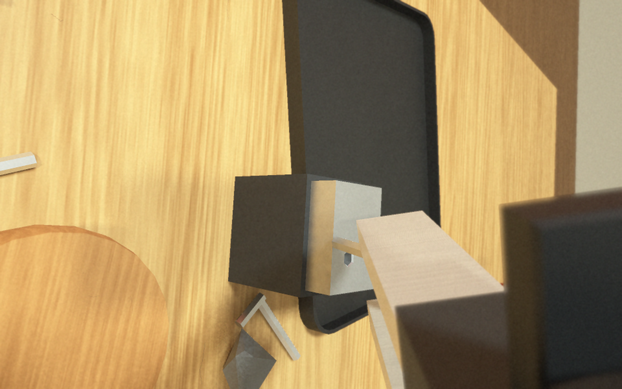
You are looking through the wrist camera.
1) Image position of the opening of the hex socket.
[348, 258]

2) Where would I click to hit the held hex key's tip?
[336, 242]

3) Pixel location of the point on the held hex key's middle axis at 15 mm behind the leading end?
[356, 248]

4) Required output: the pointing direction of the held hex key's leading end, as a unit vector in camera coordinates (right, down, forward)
[-0.46, -0.07, 0.89]

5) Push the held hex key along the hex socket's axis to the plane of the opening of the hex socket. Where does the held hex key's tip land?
[334, 242]

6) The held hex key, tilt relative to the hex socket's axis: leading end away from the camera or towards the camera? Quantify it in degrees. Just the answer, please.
away, 20 degrees

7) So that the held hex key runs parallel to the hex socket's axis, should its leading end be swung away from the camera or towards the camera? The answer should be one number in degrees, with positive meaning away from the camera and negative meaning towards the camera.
-20

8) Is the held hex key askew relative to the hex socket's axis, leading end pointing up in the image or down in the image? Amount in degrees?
up, 7 degrees

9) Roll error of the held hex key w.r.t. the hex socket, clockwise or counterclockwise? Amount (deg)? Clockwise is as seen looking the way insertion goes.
Hard to tell from this view: somewhere between 13 degrees counterclockwise and 44 degrees counterclockwise. A closer look or another angle would help.

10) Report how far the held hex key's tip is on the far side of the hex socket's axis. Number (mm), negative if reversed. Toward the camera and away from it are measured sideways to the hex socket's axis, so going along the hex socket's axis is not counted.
-11.3
